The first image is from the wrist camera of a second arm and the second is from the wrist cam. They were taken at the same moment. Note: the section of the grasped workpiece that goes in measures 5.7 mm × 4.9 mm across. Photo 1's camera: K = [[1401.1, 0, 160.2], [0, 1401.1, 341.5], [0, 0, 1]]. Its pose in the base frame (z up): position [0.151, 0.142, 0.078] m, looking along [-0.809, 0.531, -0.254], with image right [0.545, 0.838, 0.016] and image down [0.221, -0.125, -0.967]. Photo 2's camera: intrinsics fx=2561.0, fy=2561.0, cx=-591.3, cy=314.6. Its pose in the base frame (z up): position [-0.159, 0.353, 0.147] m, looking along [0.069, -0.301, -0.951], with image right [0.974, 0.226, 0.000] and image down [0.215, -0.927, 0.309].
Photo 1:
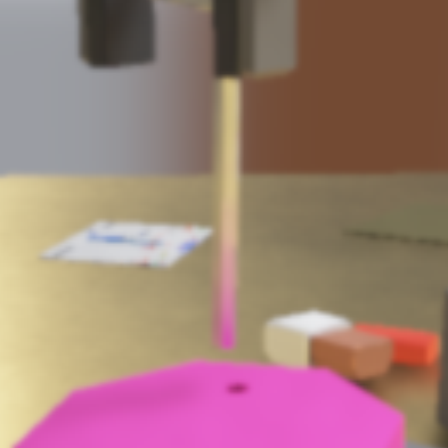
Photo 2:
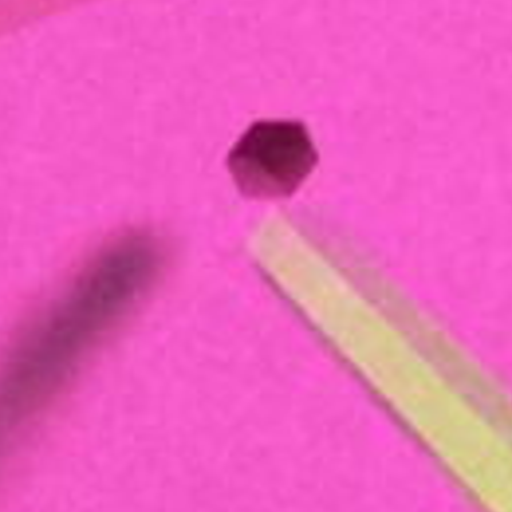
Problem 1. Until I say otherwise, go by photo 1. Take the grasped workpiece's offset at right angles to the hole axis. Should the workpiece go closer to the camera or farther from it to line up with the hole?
Closer
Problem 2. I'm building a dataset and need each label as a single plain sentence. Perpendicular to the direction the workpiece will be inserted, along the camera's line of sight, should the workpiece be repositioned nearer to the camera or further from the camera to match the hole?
It should be repositioned nearer to the camera.
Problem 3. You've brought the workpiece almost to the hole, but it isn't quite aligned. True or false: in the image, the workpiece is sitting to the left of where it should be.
True
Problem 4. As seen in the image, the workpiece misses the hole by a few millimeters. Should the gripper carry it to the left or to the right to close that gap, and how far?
To the right, 2.3 mm
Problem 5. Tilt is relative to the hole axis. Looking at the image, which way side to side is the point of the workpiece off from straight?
Left
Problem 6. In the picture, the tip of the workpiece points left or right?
left
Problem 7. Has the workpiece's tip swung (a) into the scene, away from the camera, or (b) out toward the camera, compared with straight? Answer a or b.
a
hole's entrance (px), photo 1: [237, 388]
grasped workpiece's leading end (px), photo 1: [224, 344]
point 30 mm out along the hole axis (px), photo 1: [229, 262]
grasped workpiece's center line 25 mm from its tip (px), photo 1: [225, 242]
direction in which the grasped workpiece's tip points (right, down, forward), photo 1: [0.01, 0.89, 0.47]
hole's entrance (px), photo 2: [272, 159]
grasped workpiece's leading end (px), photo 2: [284, 238]
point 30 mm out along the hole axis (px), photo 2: [441, 370]
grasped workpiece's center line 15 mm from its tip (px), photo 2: [401, 359]
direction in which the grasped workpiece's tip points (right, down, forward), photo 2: [-0.14, -0.47, 0.87]
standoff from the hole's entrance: 10.6 mm
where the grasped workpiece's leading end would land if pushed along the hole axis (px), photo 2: [234, 172]
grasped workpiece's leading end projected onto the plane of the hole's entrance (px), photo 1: [226, 387]
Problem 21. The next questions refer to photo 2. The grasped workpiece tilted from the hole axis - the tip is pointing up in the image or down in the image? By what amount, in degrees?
3 deg up
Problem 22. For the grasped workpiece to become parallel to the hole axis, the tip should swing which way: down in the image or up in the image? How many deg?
3 deg down
